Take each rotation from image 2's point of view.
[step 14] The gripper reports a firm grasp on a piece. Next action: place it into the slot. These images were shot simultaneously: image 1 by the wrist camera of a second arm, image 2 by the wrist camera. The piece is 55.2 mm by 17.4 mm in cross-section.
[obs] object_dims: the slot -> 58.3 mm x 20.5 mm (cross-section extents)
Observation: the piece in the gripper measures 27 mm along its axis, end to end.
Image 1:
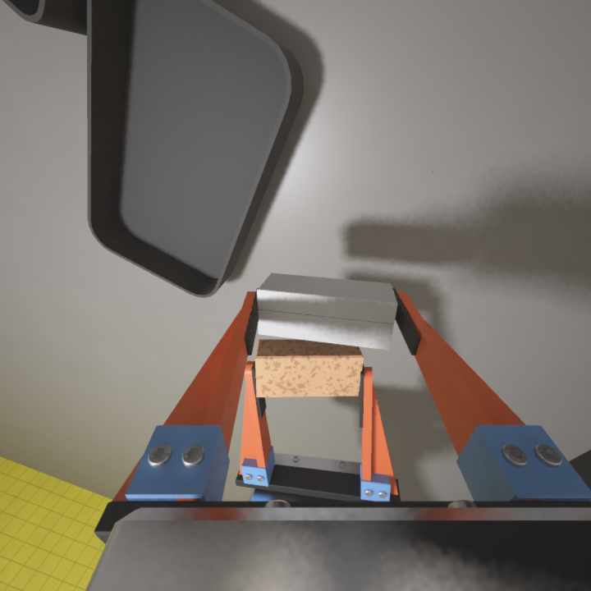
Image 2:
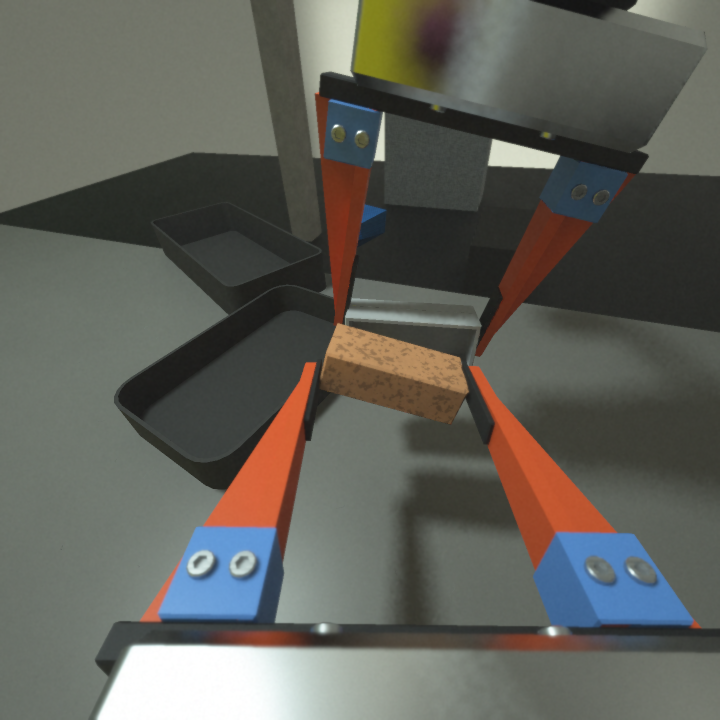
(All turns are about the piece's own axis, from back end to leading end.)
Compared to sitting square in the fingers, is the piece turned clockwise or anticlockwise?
Clockwise
